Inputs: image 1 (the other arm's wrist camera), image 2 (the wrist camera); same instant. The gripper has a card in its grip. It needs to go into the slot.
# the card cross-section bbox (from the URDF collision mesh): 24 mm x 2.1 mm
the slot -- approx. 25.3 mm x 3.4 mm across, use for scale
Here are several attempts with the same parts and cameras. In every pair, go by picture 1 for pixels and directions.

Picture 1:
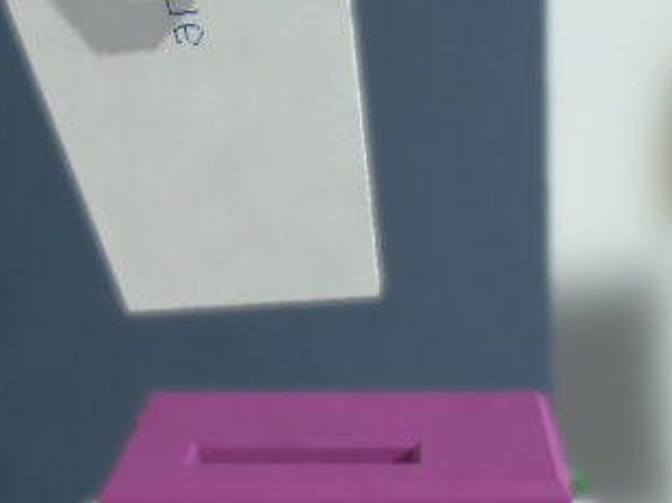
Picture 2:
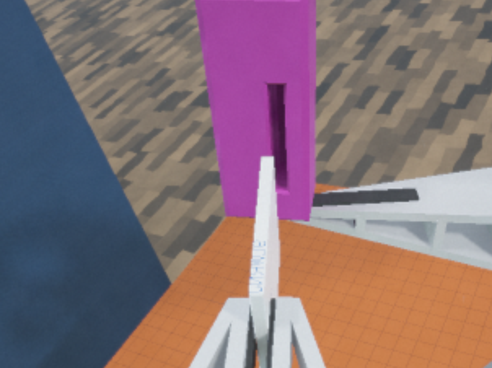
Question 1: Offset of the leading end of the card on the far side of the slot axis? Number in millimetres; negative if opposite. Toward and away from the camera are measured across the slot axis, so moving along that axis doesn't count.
-0.8

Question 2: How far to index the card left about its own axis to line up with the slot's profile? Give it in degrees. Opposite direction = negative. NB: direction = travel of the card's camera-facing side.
0

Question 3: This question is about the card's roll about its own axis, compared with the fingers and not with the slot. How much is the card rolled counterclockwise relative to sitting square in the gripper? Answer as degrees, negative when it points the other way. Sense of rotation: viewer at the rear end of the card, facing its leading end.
0

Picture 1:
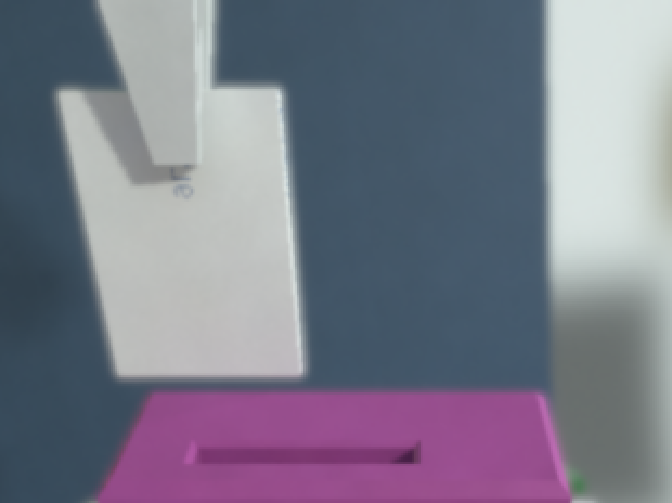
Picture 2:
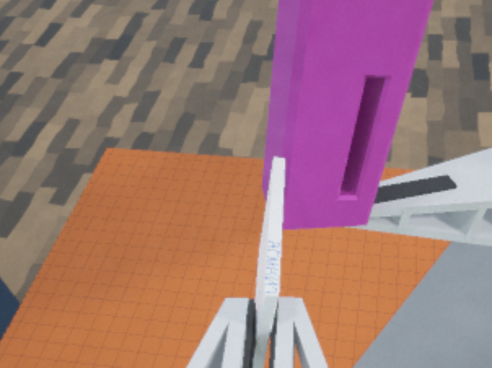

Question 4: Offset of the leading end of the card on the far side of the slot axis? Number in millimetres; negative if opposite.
+18.6

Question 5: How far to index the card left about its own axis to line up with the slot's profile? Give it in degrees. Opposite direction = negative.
-2

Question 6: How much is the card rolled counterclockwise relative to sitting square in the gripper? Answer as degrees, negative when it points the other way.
-10
